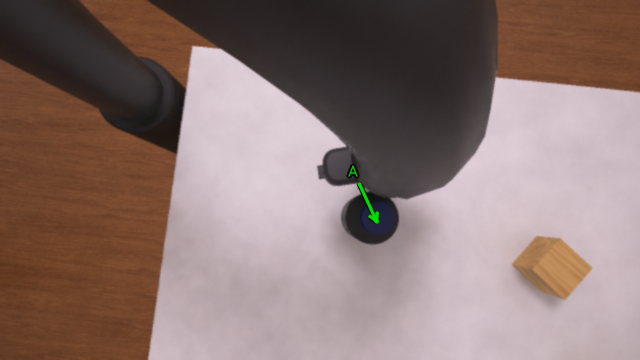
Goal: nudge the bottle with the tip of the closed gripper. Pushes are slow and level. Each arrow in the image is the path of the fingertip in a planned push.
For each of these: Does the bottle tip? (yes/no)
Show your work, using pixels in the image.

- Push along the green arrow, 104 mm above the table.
Center of mass: (368, 217)
Path: (359, 183) to (376, 221)
The push is 104 mm up, and the edge of the base is 25 mm past the center of mass.
Tipping takes table friction over about 0.2, and most tables have more.
Answer: yes
